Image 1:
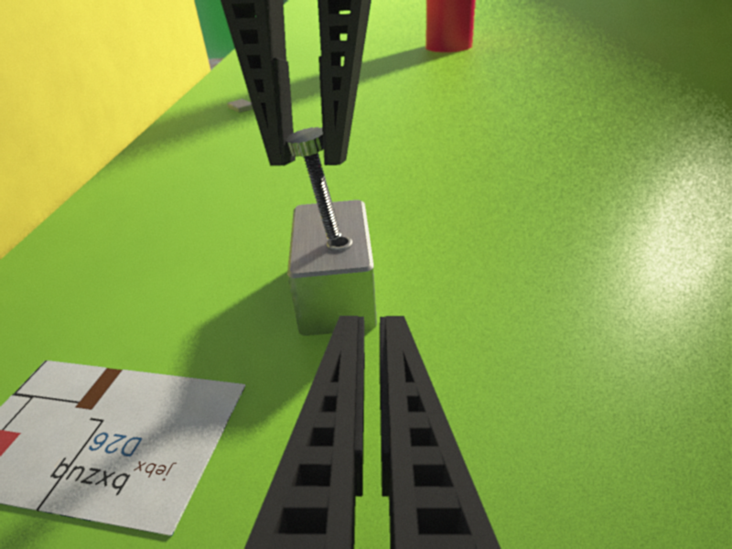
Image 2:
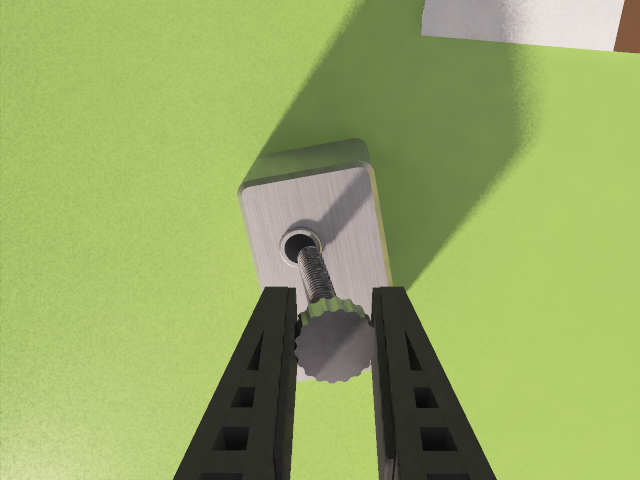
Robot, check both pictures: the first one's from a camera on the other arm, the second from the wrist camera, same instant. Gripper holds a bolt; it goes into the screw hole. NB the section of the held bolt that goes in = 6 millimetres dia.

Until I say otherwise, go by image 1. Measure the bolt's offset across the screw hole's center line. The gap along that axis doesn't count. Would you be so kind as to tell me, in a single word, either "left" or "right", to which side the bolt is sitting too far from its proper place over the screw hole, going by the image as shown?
left
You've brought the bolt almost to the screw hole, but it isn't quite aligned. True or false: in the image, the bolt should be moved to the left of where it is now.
False
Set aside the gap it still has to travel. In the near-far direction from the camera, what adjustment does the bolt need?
Move it nearer the camera.
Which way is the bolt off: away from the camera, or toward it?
away
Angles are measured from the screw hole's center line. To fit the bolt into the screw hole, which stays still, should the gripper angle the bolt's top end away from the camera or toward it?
Angle the top end 2 degrees toward the camera.
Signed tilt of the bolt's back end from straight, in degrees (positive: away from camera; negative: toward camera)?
+2°
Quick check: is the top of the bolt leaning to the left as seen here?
Yes.
